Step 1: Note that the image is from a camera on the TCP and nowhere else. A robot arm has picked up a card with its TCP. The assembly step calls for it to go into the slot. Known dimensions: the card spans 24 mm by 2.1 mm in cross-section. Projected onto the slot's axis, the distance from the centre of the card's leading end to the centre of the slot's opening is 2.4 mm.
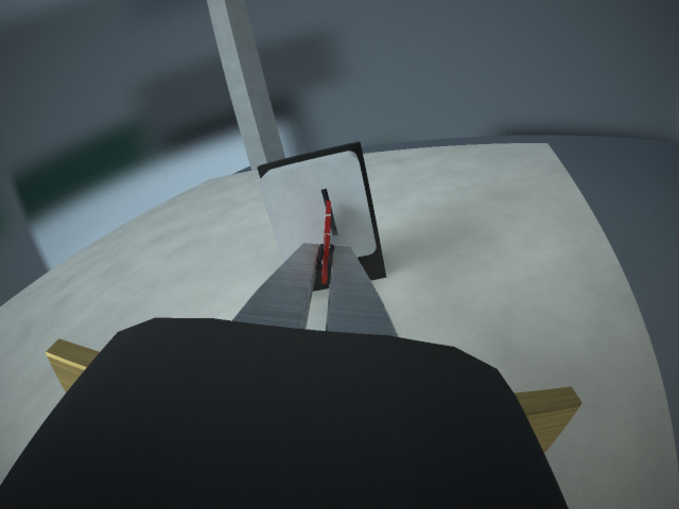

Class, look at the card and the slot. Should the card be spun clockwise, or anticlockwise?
anticlockwise
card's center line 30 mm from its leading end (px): [326, 257]
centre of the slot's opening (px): [329, 212]
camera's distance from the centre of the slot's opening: 15.7 cm
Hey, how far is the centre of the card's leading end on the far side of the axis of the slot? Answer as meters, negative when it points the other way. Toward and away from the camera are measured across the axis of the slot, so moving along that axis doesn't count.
+0.0046
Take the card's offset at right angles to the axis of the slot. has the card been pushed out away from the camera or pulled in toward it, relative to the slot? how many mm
pushed out away from the camera, 4.6 mm
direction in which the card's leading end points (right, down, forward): [-0.02, -0.55, 0.84]
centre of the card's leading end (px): [326, 223]
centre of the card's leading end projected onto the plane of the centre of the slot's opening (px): [327, 221]
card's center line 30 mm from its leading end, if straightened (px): [324, 250]
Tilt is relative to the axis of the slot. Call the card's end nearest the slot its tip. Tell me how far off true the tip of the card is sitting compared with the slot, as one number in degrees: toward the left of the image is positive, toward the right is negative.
2°
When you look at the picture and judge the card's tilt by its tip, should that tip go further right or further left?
The tip should go further right.
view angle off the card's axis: 27°
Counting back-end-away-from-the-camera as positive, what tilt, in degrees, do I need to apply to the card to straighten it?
-6 degrees
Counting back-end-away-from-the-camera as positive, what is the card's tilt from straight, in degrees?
6 degrees
